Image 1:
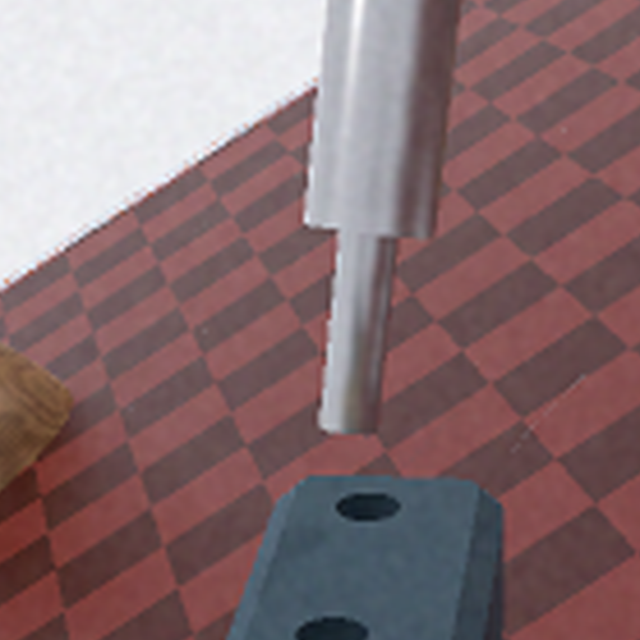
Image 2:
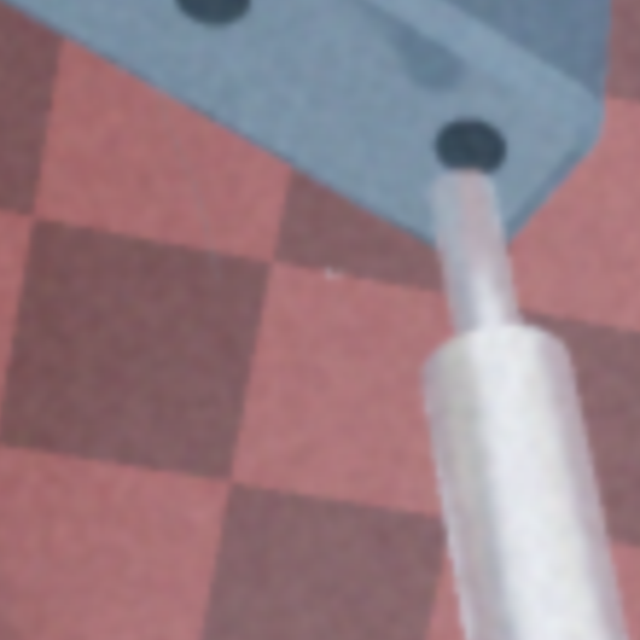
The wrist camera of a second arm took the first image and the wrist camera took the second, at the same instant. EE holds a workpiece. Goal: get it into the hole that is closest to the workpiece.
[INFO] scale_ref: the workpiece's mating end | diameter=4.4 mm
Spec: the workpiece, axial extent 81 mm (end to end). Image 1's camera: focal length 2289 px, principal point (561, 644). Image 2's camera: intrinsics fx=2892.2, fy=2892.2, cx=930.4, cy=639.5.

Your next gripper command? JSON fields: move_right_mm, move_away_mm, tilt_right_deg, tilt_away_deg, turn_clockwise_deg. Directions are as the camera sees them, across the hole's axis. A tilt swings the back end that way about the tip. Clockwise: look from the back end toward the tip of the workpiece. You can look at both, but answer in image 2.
{"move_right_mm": 0.3, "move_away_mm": 1.4, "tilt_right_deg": -14, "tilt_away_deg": -14, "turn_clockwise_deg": 0}
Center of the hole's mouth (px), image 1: (367, 506)
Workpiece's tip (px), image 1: (348, 431)
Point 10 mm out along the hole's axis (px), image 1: (363, 386)
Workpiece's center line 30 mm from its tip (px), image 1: (392, 19)
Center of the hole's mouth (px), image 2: (470, 148)
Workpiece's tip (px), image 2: (460, 190)
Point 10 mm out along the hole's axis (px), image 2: (459, 237)
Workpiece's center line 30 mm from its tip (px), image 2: (534, 572)
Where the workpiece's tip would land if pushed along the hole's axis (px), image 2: (467, 130)
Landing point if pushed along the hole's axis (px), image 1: (351, 511)
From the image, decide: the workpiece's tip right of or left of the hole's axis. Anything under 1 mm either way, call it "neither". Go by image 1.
Left
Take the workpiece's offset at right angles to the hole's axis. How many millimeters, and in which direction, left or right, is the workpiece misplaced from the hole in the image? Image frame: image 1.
1.3 mm, left
